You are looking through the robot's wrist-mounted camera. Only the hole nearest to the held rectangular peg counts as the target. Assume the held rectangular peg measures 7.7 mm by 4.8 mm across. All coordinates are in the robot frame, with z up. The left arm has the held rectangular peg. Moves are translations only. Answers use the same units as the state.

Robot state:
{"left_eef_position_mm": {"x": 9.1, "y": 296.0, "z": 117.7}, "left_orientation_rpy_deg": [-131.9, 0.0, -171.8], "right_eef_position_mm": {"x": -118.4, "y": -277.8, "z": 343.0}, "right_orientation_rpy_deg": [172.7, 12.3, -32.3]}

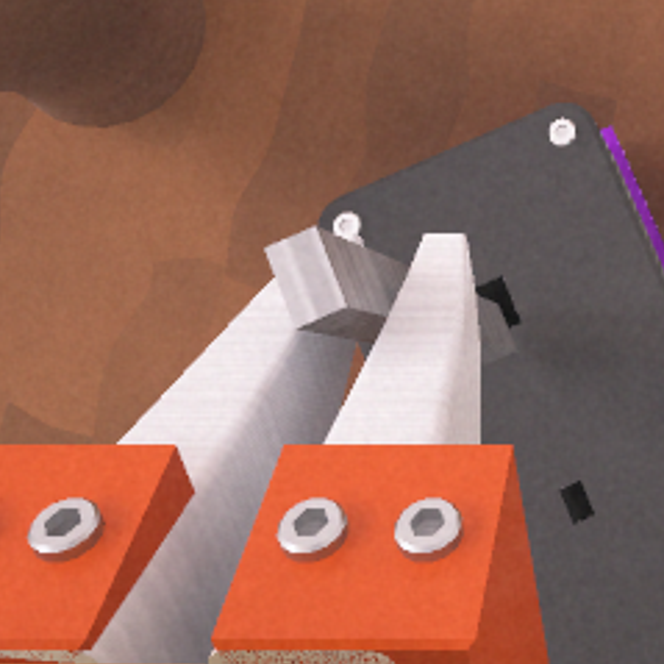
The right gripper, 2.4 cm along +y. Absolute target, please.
{"x": -118.4, "y": -253.8, "z": 343.0}
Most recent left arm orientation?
[-131.9, 0.0, -171.8]
